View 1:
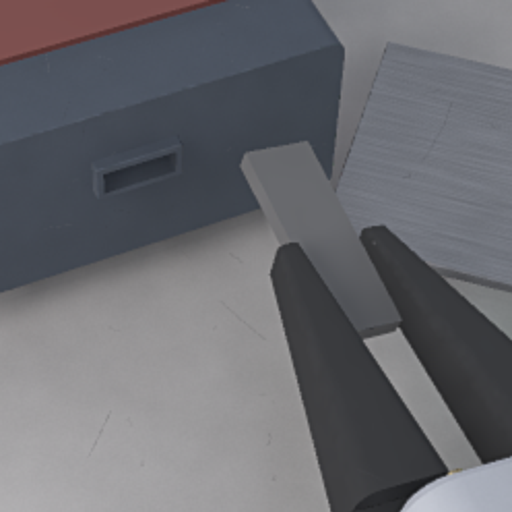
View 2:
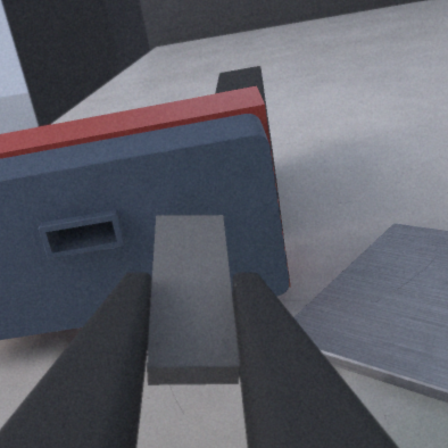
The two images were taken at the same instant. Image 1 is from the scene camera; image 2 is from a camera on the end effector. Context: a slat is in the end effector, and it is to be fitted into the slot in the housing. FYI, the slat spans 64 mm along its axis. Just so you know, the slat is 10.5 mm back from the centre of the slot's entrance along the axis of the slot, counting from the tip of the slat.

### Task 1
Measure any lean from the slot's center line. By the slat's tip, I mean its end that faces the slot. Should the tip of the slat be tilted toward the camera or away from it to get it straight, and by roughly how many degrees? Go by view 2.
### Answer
Away from the camera, 8.4°

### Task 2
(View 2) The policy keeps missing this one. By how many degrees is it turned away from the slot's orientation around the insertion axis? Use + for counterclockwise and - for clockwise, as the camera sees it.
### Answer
-10.7°

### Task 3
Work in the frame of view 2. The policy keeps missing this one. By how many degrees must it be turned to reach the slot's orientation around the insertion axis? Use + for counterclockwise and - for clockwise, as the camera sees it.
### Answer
10.7°

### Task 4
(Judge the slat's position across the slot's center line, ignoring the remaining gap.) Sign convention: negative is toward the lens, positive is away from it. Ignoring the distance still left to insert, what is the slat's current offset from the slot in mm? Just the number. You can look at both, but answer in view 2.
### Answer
-18.4
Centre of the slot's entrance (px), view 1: [140, 172]
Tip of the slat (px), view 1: [273, 152]
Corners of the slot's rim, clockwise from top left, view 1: [103, 174], [176, 151], [177, 170], [104, 193]
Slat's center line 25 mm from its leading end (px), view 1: [309, 221]
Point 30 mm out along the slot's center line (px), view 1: [181, 245]
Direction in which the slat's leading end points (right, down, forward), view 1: [-0.40, -0.85, 0.33]
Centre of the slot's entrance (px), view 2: [81, 237]
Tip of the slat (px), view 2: [189, 223]
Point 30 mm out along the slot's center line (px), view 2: [63, 280]
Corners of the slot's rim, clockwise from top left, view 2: [45, 232], [111, 220], [117, 242], [52, 253]
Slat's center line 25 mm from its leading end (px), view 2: [190, 271]
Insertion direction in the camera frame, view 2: [0.01, -0.40, 0.91]
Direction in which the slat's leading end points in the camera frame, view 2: [-0.02, -0.54, 0.84]
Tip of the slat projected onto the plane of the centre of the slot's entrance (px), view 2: [189, 210]
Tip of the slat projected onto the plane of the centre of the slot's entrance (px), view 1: [258, 128]

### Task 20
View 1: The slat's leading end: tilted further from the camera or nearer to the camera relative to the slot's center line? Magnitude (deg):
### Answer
8.3 degrees nearer

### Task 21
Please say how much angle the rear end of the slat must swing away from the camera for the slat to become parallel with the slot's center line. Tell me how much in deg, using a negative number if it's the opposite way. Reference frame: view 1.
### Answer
-8.3
